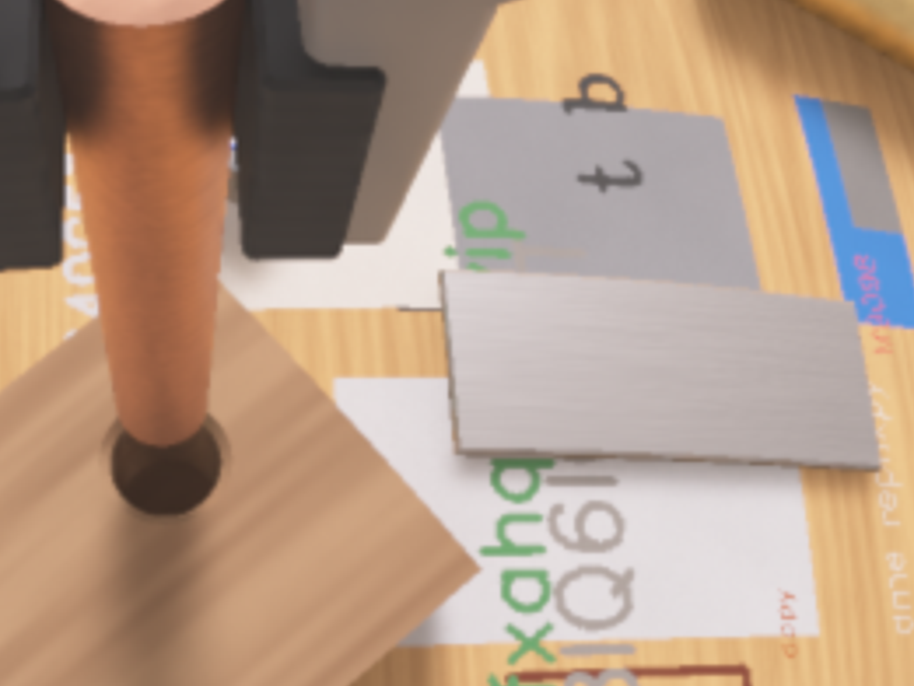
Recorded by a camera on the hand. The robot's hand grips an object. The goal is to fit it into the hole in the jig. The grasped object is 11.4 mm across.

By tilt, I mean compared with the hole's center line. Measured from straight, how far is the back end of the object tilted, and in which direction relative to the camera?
3°, toward the camera
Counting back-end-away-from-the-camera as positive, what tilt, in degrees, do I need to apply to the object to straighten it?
3 degrees
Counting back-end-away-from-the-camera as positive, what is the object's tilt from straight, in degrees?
-3 degrees
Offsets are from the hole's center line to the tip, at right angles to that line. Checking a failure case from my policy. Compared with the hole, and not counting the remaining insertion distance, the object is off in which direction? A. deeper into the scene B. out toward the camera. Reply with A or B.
A
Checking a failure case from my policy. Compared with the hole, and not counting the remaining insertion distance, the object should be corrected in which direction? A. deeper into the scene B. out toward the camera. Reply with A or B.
B
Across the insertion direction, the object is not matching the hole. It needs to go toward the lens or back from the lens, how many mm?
Toward the lens, 5.4 mm.
